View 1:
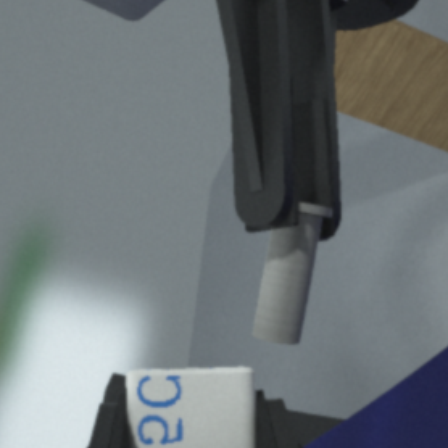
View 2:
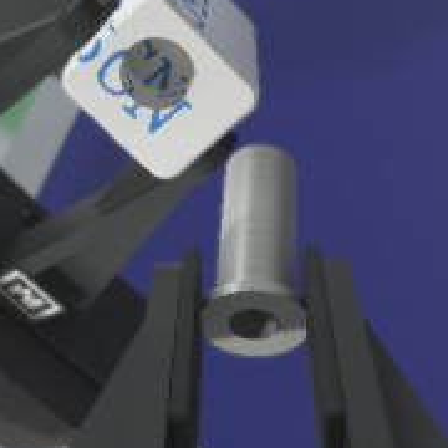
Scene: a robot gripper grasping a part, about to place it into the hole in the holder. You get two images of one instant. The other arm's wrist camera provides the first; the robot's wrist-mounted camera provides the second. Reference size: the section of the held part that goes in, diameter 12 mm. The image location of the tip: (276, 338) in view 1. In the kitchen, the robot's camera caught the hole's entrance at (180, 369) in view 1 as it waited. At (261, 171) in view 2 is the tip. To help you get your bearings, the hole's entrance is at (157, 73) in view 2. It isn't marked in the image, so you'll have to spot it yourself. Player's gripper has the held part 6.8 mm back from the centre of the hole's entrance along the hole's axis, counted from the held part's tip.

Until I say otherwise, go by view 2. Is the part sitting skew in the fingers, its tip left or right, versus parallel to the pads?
Right

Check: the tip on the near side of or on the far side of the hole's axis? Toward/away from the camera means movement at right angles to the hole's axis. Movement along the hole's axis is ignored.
Far side

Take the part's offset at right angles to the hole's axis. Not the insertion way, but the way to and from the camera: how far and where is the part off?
13.7 mm too far from the camera

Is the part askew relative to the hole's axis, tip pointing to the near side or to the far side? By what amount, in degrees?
Near side, 18°

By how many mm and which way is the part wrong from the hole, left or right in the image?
19.5 mm right
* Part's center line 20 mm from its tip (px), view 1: (290, 258)
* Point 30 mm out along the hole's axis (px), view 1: (177, 246)
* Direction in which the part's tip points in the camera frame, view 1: [-0.17, 0.99, -0.02]
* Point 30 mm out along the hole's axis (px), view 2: (138, 140)
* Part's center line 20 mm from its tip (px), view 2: (257, 257)
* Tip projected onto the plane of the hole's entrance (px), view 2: (260, 155)
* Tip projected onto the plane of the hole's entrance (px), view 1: (277, 365)
